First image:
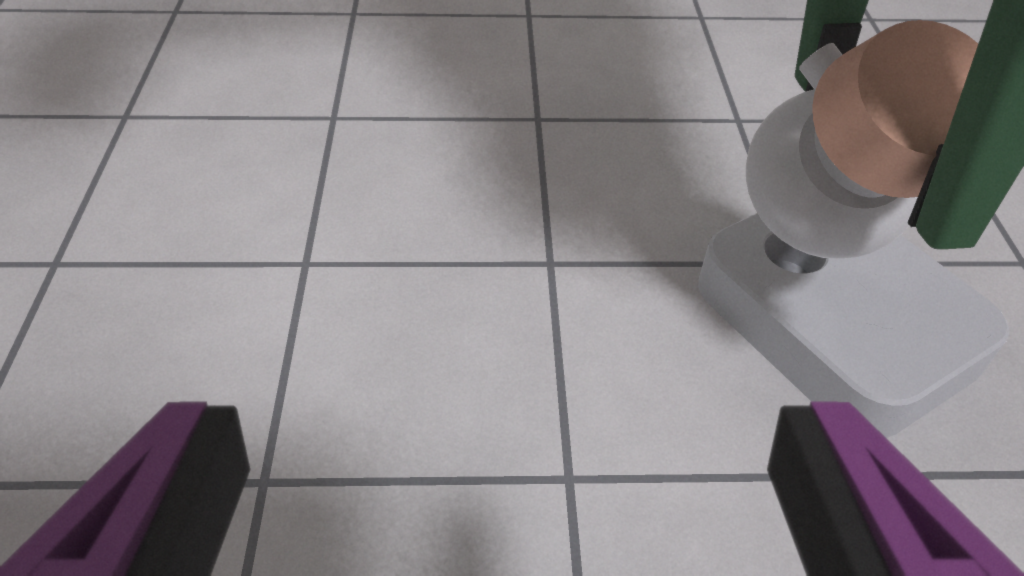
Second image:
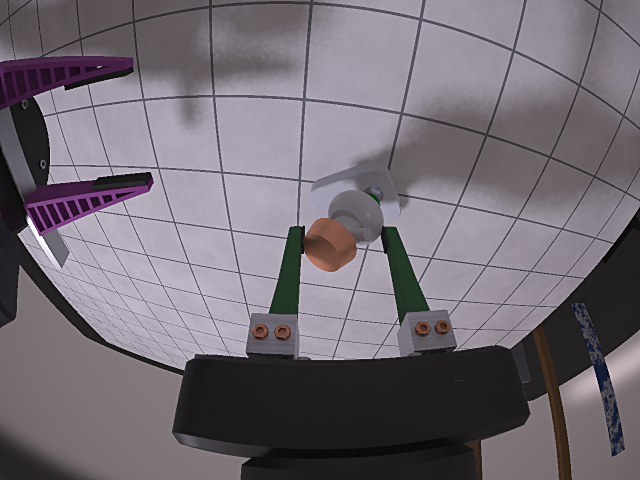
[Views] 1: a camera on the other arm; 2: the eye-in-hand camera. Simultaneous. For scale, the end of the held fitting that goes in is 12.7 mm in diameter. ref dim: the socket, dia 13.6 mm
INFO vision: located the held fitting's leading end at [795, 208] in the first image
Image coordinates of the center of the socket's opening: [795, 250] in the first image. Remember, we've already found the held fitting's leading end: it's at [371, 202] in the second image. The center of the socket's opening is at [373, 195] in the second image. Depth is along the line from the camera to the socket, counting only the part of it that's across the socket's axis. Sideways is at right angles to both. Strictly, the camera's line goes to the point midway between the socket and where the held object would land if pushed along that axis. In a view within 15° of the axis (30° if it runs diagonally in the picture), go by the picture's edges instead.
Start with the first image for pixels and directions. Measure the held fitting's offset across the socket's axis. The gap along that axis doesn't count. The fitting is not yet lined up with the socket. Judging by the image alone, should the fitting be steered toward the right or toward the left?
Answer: Toward the right
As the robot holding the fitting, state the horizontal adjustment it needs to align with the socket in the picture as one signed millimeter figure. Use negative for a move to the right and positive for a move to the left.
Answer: -3.2 mm
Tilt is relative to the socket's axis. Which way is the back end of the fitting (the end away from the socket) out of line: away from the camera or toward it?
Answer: Toward it
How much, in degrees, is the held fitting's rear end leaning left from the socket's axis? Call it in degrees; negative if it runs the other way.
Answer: -14
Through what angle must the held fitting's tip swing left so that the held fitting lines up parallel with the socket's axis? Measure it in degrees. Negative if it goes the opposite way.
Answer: -14
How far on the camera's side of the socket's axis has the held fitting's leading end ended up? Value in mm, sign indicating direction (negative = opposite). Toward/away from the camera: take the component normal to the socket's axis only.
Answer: 4.8
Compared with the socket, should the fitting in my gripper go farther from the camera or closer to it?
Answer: It should go farther from the camera.
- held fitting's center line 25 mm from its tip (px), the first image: [849, 159]
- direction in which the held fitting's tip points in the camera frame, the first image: [-0.05, 0.24, 0.97]
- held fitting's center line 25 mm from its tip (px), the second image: [349, 224]
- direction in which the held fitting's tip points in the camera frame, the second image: [0.57, -0.55, 0.61]
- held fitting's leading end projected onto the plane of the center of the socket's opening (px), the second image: [370, 188]
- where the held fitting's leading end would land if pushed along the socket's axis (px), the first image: [776, 258]
